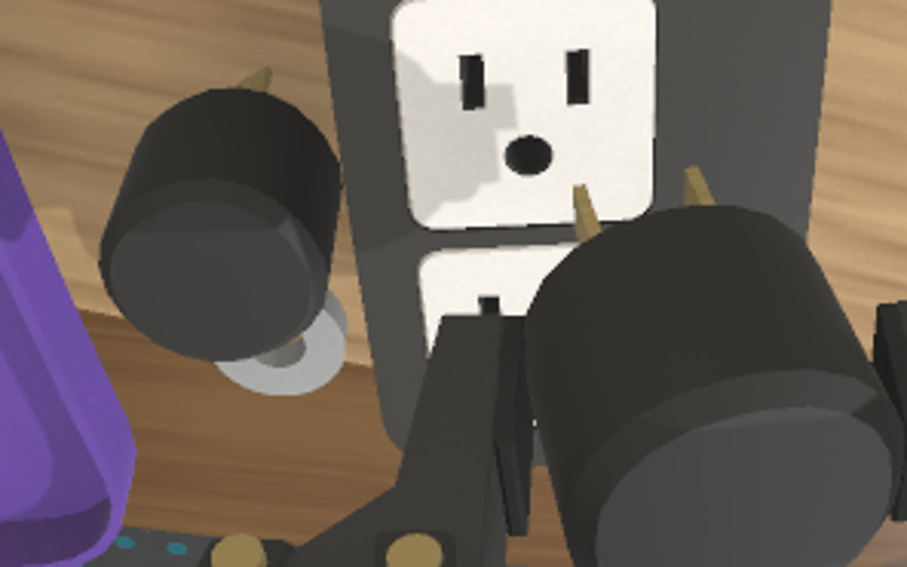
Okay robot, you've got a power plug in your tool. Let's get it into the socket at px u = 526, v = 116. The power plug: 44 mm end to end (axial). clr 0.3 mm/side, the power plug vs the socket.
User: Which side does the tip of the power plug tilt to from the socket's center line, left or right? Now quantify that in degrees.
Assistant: Left, 8°
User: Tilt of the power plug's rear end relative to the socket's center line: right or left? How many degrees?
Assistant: Right, 8°
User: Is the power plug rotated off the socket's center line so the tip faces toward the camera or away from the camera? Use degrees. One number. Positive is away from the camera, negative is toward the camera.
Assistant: -1
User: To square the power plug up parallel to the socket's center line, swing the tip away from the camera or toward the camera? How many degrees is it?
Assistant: Away, 1°
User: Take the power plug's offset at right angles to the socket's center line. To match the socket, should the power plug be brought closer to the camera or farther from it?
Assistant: Closer
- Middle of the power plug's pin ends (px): (636, 233)
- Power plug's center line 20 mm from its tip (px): (680, 349)
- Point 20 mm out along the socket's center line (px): (530, 212)
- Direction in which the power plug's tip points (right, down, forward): [-0.25, -0.61, 0.75]
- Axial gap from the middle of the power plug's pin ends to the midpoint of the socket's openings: 17.8 mm
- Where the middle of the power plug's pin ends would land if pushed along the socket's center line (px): (624, 147)
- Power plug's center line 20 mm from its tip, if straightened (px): (654, 351)
